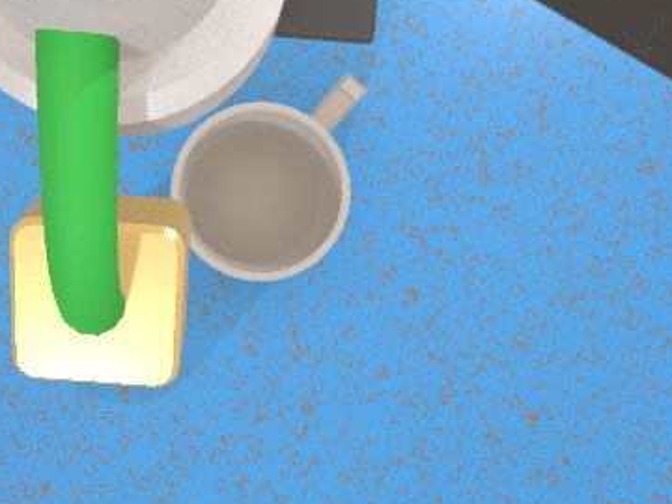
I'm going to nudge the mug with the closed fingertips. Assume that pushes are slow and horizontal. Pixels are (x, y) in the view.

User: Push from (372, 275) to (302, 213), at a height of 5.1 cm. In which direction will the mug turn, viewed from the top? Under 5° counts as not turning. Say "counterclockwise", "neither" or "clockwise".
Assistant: neither
